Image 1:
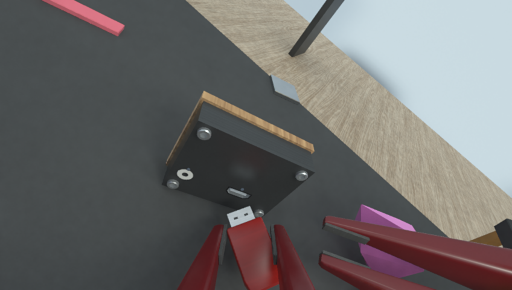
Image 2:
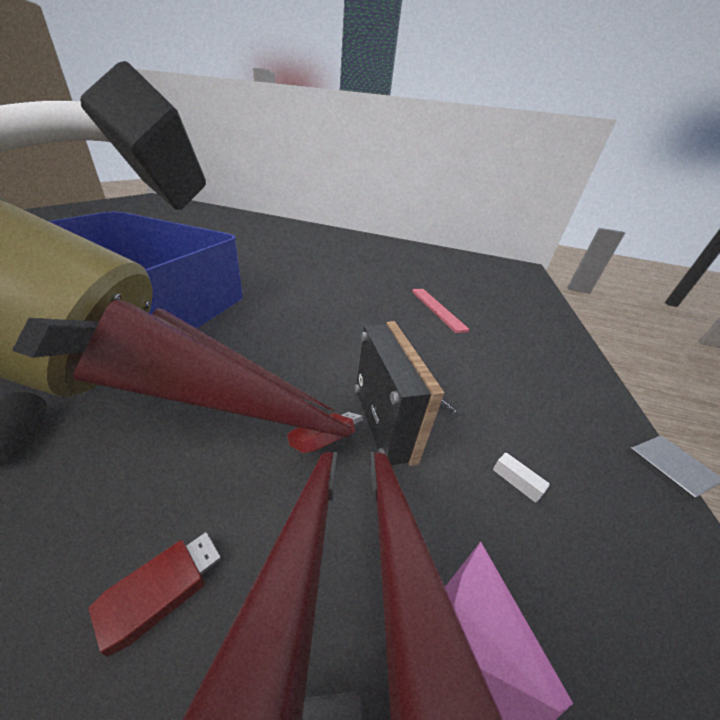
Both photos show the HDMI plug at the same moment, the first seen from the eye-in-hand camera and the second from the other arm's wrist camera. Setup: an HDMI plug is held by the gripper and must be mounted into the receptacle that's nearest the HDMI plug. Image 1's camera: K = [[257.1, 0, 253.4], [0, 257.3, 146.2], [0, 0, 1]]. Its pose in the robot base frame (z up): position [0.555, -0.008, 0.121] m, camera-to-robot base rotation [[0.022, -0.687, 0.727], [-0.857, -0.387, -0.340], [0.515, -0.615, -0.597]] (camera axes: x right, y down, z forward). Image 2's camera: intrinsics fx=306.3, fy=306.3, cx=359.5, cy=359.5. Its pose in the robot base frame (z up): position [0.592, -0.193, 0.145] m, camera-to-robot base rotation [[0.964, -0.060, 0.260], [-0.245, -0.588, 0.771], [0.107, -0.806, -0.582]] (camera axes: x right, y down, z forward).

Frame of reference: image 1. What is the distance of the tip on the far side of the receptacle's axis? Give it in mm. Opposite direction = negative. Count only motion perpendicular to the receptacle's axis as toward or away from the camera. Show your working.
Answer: Image 1: tip at (238, 211), receptacle at (238, 193)
Image 2: tip at (356, 417), receptacle at (374, 414)
Let g be the gap along the axis, d the offset away from image 1's camera, and s the offset to the right in image 1
s ≈ 1.0 mm
In image 1 it looks 10.2 mm out along the axis: 0.81 g + 0.59 d = 10.2
In image 2 it looks 0.1 mm across the axis (down is positive): 0.93 d + 0.37 s = 0.1
Solving: g = 12.8 mm, d = -0.3 mm
Answer: -0.3
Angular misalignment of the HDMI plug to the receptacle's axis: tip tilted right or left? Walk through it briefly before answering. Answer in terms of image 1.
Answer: Tip at (238, 211)
30 mm back along its center line: (258, 262)
If it were straight, that would be at (235, 263)
The difference has a component of 23.3 px right
At about 1.97 px/mm, that's 23.3 / 1.97 = 11.8 mm
Its rear end leans asin(11.8 / 30) = 23° that way, so its tip points left
Answer: Left
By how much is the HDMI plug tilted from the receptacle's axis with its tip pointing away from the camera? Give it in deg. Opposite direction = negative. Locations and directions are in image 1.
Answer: -6
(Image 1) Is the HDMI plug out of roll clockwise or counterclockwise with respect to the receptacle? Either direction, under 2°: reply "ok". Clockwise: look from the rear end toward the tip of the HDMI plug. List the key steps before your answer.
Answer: Across its tip, its midline runs from (227, 215) to (249, 207)
Matched to the receptacle, that would run from (228, 212) to (248, 210)
So it's rolled about 31° counterclockwise
Answer: Counterclockwise
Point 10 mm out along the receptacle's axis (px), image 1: (237, 207)
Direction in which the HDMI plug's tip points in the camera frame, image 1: [-0.37, -0.73, 0.58]
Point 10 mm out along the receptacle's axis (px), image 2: (359, 416)
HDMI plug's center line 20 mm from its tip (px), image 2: (329, 428)
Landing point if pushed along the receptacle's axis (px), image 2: (375, 414)
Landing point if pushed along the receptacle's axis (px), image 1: (239, 193)
